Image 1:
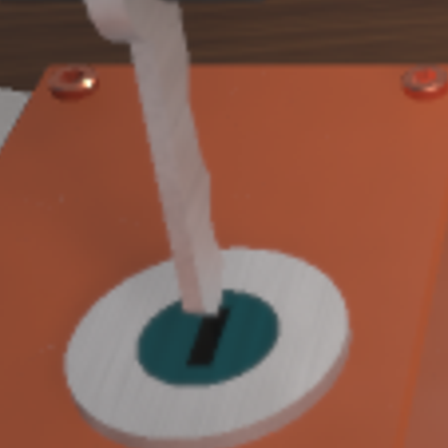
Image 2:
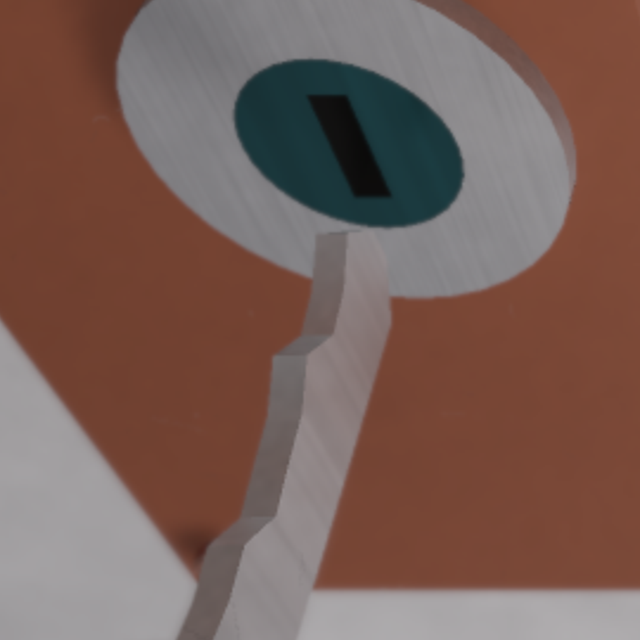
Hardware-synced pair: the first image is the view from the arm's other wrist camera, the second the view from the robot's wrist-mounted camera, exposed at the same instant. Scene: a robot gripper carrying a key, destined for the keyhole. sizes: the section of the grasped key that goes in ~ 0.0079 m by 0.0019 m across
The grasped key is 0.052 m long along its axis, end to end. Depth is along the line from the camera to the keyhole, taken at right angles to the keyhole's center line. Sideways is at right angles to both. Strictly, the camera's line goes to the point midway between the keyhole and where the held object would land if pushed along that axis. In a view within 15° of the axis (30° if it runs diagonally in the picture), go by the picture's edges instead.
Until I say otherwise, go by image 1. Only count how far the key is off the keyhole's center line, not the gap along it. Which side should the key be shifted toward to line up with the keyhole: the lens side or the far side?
the far side
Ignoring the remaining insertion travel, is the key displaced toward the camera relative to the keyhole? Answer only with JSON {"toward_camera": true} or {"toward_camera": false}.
{"toward_camera": true}
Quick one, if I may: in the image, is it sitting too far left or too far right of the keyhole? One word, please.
right
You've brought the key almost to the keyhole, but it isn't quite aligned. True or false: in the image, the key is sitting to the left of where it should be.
False
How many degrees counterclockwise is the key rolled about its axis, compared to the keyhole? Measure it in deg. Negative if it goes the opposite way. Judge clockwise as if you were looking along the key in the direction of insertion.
0
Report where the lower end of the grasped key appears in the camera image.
(208, 306)
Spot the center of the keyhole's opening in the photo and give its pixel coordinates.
(208, 337)
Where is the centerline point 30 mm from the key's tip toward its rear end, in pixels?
(158, 41)
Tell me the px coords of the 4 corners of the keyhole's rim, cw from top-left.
(206, 307), (231, 307), (211, 367), (184, 367)
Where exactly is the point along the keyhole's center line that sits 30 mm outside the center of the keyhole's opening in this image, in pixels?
(143, 87)
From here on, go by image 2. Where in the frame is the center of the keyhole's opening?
(351, 147)
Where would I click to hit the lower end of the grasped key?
(365, 244)
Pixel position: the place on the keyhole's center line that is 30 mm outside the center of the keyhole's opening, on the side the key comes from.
(193, 522)
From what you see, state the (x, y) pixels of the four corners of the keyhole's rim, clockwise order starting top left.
(305, 93), (346, 93), (393, 197), (354, 197)
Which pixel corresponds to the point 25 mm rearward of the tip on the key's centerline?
(260, 568)
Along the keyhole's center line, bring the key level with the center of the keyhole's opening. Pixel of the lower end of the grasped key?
(391, 176)
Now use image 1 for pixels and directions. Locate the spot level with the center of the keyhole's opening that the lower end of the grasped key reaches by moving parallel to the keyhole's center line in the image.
(221, 354)
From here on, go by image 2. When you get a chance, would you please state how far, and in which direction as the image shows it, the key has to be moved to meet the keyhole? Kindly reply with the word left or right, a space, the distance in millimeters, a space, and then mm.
left 3 mm
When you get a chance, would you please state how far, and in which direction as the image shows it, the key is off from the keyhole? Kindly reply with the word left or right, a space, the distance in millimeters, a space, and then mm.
right 3 mm
